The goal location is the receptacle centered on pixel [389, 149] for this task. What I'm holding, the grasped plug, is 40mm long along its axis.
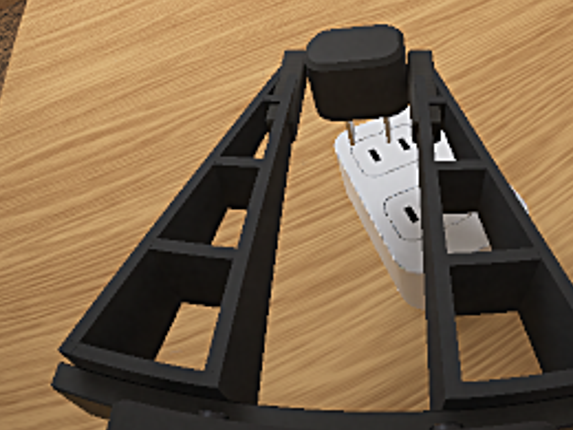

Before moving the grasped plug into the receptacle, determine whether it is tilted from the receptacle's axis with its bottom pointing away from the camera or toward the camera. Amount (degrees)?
0°
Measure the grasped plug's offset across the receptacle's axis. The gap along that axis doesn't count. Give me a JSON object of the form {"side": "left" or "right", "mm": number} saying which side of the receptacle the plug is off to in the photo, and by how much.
{"side": "left", "mm": 5.9}
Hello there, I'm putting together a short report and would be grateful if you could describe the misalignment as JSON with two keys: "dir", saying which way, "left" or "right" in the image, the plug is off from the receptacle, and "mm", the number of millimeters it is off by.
{"dir": "left", "mm": 5.9}
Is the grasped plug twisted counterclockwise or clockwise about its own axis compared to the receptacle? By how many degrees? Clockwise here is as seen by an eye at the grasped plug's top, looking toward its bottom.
Clockwise, 23°
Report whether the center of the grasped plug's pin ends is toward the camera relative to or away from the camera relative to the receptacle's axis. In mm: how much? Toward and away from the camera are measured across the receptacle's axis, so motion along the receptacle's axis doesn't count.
Toward, 15.8 mm
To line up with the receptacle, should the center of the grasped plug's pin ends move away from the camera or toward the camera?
Away
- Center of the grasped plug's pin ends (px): (371, 138)
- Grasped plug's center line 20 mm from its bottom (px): (362, 94)
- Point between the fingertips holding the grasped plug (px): (358, 59)
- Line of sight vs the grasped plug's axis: 47°
